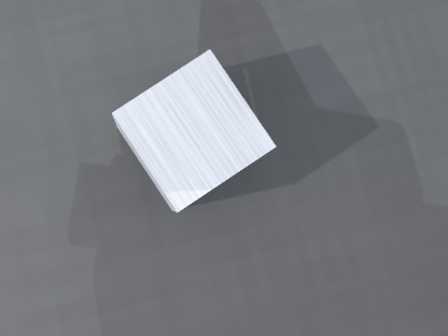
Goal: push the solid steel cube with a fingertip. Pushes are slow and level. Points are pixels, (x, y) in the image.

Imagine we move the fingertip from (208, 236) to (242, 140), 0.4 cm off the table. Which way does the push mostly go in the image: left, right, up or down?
up

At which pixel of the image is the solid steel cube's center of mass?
(189, 136)

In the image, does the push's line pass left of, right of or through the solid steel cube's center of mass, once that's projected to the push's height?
Right of it

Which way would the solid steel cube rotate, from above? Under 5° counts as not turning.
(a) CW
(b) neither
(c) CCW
c
